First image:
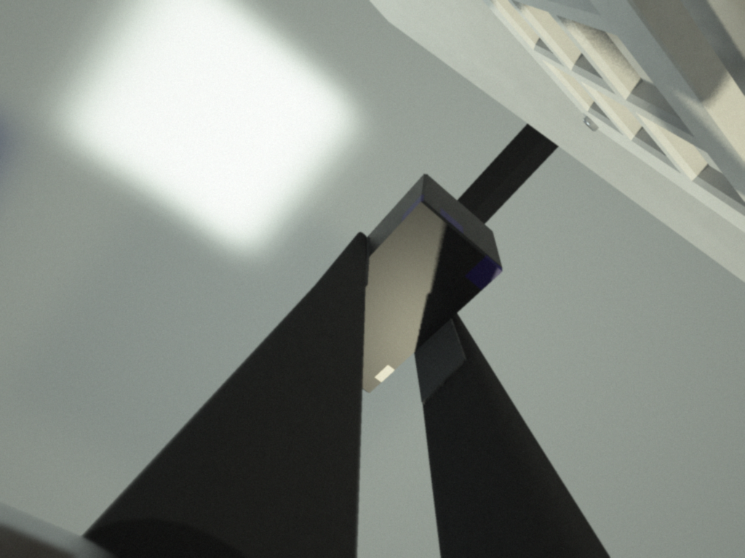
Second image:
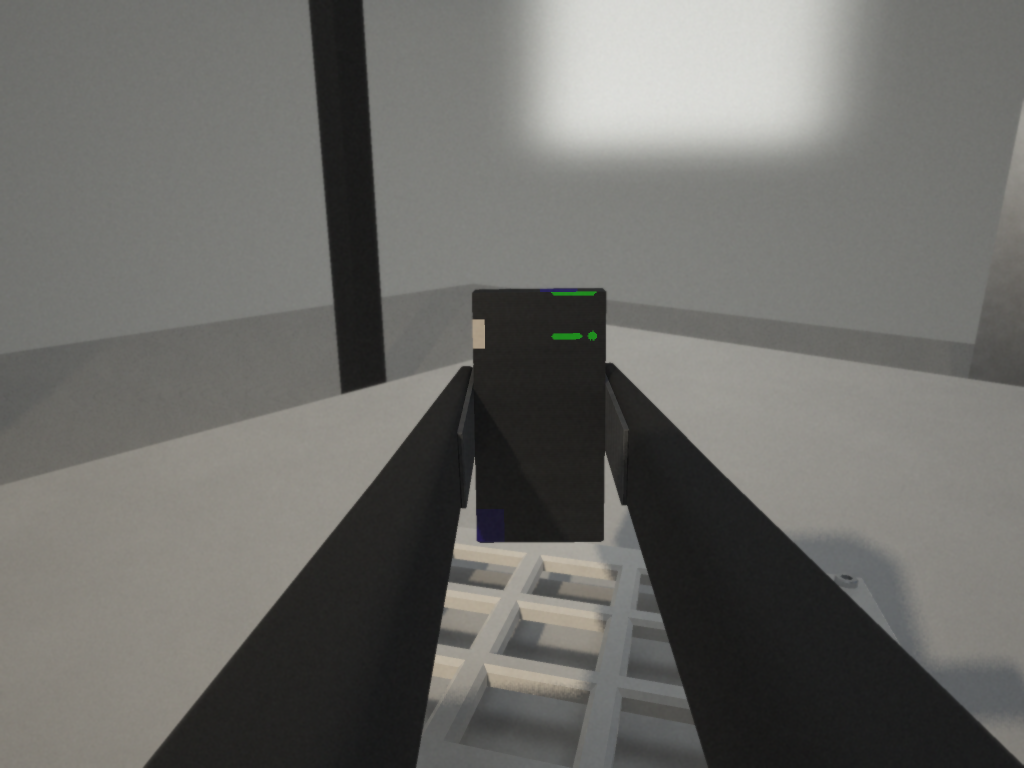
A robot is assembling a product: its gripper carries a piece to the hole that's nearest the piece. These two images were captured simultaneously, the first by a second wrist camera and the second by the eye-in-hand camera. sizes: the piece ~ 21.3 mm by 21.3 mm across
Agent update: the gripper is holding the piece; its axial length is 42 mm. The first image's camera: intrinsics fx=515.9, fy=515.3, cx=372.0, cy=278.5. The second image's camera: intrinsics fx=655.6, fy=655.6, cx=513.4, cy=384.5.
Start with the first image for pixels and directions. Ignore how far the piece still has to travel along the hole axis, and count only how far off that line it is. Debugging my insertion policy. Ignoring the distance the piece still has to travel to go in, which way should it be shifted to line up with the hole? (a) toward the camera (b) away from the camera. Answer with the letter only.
b
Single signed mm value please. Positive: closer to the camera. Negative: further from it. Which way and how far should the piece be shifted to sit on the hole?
-0.6
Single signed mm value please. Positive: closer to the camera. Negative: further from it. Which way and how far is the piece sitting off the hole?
0.6
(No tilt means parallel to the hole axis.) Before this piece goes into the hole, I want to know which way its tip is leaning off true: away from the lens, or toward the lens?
Toward the lens
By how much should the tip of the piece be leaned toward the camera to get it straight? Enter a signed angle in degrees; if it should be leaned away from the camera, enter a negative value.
-2°
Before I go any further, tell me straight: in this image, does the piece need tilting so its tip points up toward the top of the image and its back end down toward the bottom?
No
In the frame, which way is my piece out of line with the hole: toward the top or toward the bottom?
top
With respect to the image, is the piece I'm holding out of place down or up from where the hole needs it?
up
